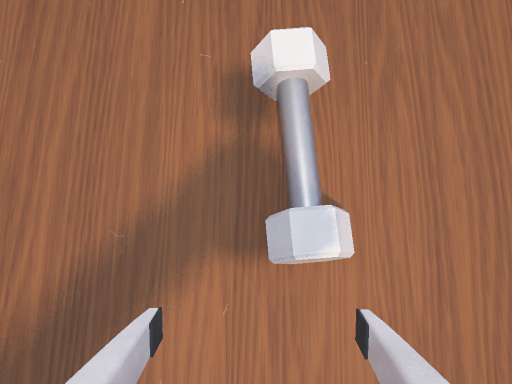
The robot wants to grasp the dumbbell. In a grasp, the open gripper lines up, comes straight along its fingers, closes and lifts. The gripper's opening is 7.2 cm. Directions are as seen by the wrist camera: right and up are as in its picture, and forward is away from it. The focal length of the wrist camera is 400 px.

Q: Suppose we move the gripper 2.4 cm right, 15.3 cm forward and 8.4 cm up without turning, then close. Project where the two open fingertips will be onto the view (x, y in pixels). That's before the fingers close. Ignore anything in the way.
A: (241, 145) and (336, 146)

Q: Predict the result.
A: It's held firmly, and lifts cleanly.
